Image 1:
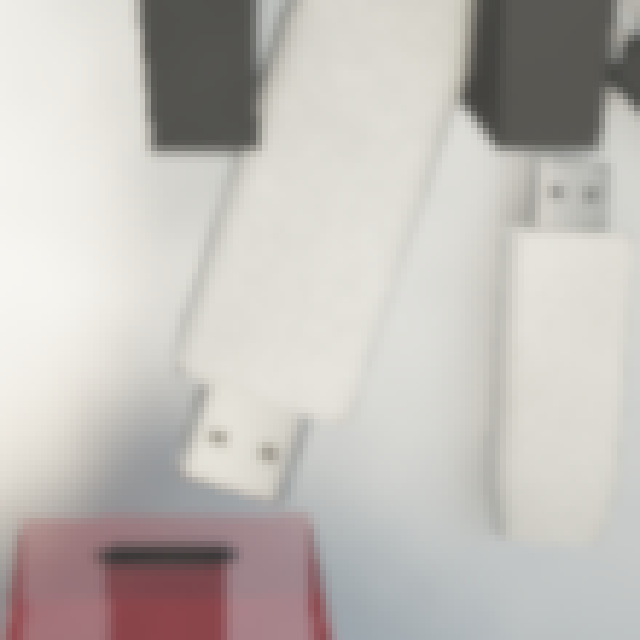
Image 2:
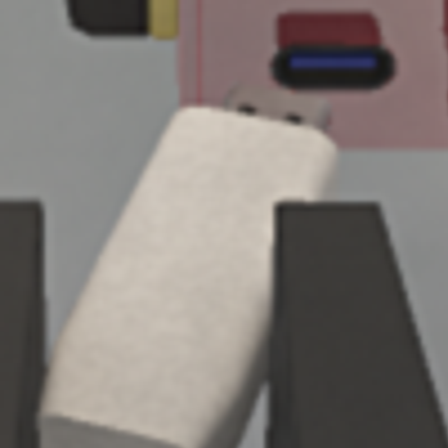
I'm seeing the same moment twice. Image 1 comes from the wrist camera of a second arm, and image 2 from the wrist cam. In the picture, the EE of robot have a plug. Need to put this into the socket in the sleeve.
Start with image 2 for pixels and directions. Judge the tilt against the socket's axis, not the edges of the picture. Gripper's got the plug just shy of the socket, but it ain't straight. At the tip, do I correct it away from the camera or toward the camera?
Away

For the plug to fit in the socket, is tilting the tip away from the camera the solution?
Yes

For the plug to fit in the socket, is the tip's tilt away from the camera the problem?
No

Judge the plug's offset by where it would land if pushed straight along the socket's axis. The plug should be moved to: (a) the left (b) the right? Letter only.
b

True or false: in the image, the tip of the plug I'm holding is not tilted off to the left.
True

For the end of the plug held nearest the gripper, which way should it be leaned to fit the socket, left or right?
right

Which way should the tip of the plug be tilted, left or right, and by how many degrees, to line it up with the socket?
Left, 20 degrees
